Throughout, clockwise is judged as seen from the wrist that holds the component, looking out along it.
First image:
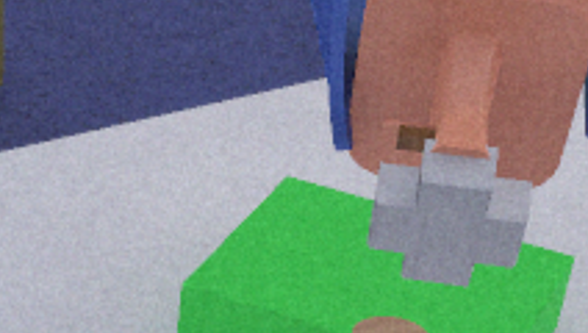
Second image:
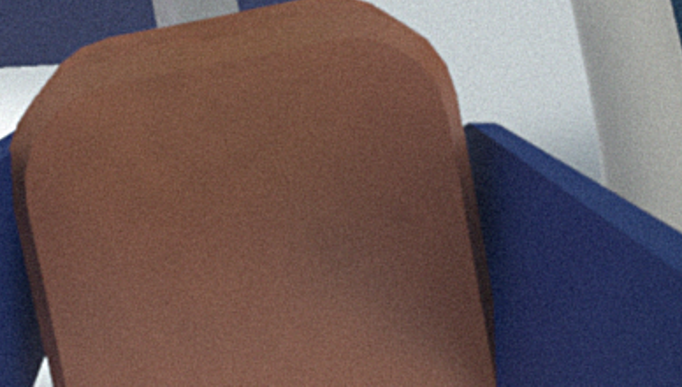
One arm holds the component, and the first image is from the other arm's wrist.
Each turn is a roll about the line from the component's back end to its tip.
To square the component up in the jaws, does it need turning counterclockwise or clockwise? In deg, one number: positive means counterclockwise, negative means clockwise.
-11

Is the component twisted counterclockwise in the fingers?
Yes

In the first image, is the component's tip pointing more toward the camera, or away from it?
Toward
